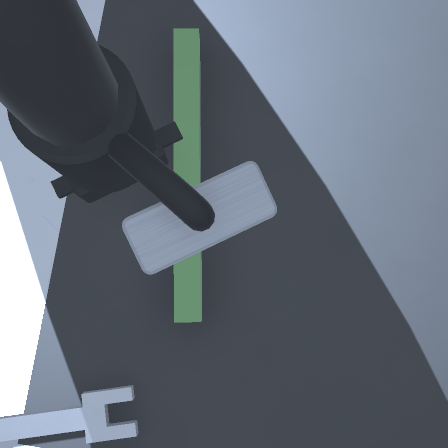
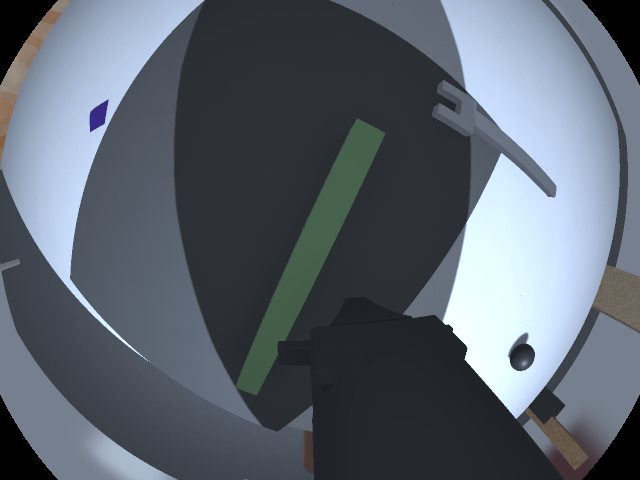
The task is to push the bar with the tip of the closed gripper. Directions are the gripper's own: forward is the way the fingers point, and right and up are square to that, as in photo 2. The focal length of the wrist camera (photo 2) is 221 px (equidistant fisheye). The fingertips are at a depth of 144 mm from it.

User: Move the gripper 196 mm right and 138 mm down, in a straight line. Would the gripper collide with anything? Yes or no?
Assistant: No

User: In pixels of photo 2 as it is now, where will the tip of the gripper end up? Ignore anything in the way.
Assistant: (495, 379)

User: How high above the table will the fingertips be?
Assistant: 19 mm
